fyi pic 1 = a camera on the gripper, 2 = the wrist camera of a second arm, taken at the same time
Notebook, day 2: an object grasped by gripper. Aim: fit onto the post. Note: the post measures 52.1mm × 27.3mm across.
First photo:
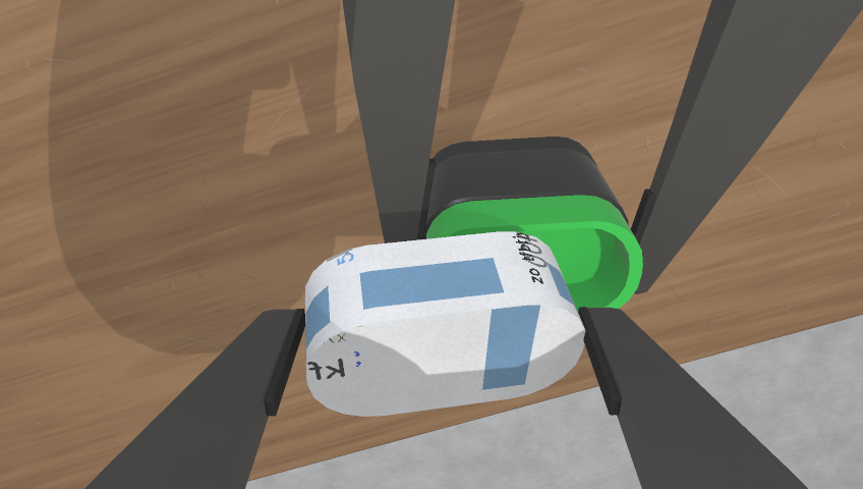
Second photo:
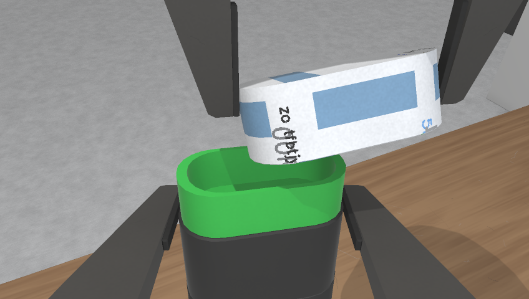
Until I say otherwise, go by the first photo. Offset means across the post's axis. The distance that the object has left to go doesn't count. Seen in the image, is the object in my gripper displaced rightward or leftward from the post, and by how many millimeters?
Leftward, 23.5 mm

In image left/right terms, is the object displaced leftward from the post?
Yes

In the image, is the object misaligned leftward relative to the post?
Yes

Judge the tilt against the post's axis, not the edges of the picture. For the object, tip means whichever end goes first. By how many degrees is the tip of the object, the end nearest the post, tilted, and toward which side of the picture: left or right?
7° to the left

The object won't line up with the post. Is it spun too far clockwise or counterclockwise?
It's spun 3° too far clockwise.

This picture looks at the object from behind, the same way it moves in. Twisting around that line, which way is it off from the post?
Clockwise.

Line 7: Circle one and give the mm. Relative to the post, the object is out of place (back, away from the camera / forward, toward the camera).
Forward, toward the camera, 5.3 mm

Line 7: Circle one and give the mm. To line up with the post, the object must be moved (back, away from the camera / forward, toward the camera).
Back, away from the camera, 5.3 mm

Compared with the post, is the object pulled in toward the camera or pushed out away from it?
Pulled in

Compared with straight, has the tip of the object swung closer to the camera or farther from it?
closer
